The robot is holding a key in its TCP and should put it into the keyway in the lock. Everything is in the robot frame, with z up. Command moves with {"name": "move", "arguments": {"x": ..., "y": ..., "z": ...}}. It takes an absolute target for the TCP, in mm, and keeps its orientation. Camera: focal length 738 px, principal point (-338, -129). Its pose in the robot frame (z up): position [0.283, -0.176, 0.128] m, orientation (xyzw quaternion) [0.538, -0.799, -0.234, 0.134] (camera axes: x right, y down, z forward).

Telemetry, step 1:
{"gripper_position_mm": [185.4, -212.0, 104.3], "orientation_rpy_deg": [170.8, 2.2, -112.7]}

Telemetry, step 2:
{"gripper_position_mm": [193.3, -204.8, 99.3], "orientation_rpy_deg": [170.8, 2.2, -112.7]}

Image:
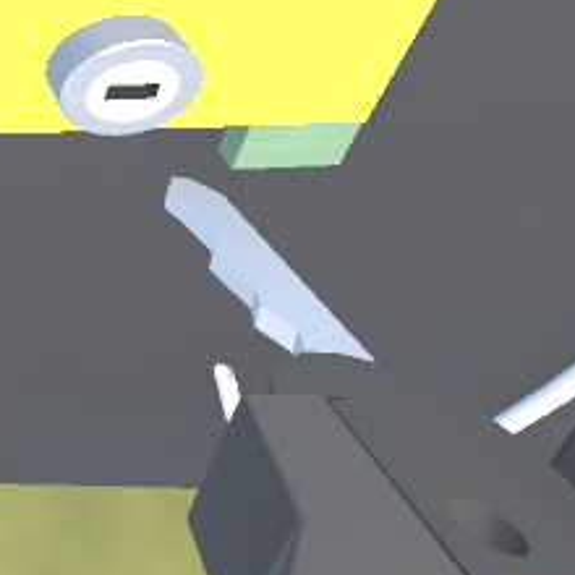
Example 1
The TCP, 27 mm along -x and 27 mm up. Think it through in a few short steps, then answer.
Now at [193.3, -204.8, 99.3]
Move by [-27.0, 0.0, 27.0]
x: 193.3 - 27.0 = 166.3
y: -204.8 + 0.0 = -204.8
z: 99.3 + 27.0 = 126.3
Final answer: {"name": "move", "arguments": {"x": 166.3, "y": -204.8, "z": 126.3}}
